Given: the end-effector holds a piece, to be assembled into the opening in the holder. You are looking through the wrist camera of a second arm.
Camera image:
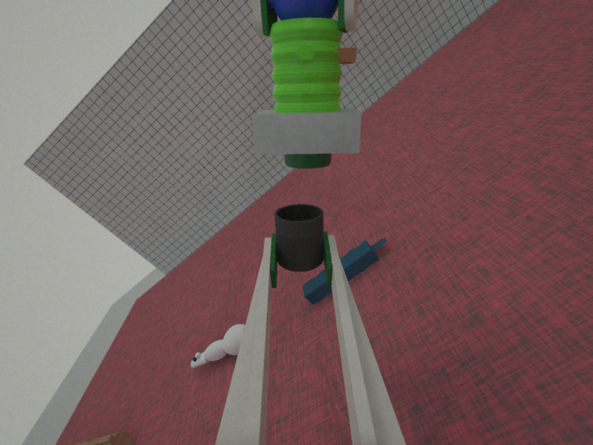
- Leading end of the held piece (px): (308, 164)
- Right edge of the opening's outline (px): (320, 212)
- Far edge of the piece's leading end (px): (307, 159)
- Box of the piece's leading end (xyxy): [286, 159, 330, 168]
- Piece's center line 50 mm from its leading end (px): (306, 18)
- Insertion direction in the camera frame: [0.03, 0.92, 0.40]
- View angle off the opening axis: 68.2°
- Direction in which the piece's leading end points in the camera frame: [0.03, 0.93, 0.37]
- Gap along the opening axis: 22.0 mm
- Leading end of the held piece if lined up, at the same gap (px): (297, 162)
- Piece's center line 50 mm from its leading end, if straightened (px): (304, 17)
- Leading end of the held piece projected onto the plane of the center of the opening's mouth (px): (309, 215)
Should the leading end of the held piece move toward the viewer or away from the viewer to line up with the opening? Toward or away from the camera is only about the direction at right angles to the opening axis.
Away
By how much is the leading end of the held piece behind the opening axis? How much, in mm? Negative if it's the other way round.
-3.4
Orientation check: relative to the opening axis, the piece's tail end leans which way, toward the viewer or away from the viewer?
Away
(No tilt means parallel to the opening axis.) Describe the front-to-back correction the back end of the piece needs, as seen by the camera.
Leaning toward the camera
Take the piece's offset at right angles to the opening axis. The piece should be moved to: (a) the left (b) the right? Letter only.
a
